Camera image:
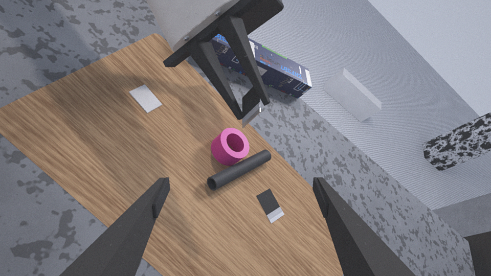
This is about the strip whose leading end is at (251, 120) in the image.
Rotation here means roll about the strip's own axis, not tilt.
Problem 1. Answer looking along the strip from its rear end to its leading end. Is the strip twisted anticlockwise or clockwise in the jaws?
Clockwise
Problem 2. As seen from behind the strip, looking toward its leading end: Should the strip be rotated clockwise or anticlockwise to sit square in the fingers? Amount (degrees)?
Anticlockwise, 17°
